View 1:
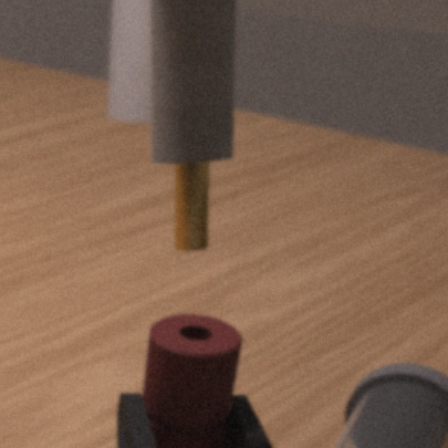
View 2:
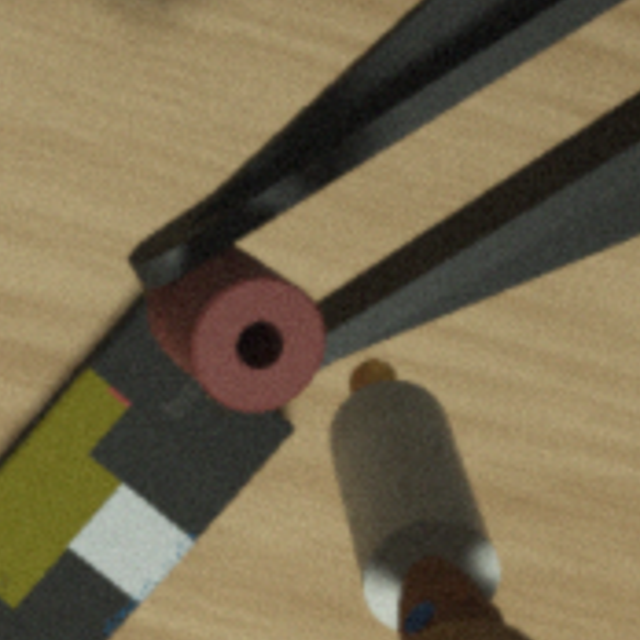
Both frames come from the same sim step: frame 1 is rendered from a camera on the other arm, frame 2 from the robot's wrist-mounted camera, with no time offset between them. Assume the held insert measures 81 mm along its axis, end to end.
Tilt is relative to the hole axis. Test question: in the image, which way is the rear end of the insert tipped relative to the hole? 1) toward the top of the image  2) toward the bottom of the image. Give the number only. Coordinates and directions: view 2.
2

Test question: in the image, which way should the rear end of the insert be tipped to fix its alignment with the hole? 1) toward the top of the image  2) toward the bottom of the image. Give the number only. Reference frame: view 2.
1

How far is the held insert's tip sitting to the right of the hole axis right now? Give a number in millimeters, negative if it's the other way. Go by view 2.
7.0

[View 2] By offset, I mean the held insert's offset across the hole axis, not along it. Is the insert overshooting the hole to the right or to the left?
right
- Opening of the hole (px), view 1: (195, 333)
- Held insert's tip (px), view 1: (191, 248)
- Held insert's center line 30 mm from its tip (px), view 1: (192, 31)
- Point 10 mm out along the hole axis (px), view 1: (203, 276)
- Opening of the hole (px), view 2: (259, 345)
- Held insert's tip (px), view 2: (372, 380)
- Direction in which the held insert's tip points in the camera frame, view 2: [0.03, -0.52, 0.85]
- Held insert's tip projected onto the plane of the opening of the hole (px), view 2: (323, 344)
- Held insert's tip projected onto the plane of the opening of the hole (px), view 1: (178, 349)

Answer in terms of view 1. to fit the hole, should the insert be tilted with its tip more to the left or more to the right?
left

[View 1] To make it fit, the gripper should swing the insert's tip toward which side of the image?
Left

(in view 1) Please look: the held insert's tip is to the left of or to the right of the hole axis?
Left

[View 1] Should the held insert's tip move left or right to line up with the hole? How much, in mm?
Right, 2.4 mm
